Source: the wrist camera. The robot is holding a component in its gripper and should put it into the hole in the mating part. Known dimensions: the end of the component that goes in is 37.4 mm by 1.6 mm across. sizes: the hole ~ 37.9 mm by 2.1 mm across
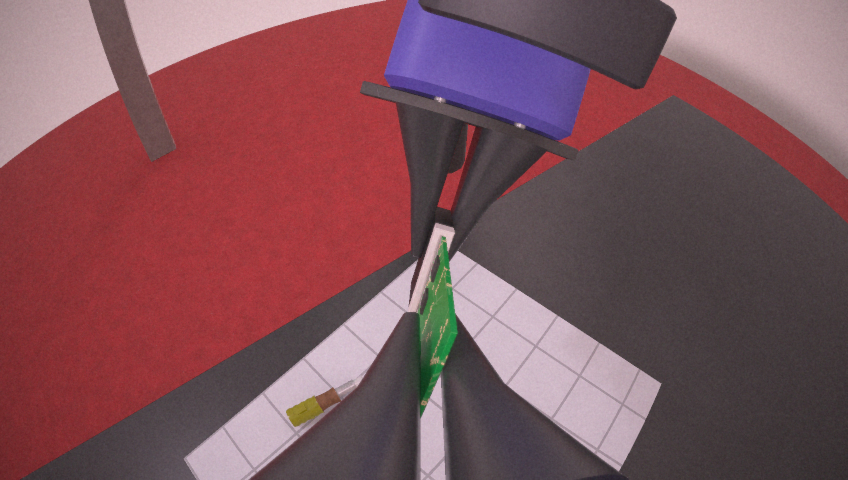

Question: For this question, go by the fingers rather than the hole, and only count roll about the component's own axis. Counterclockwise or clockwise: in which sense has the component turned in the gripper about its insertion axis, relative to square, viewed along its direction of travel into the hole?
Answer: Clockwise
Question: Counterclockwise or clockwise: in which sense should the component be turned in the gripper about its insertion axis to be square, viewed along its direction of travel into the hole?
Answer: Counterclockwise
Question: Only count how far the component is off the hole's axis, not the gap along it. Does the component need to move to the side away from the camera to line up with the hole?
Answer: Yes
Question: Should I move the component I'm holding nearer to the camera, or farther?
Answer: I should move it farther.
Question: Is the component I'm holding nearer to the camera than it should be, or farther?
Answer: It's nearer than it should be.
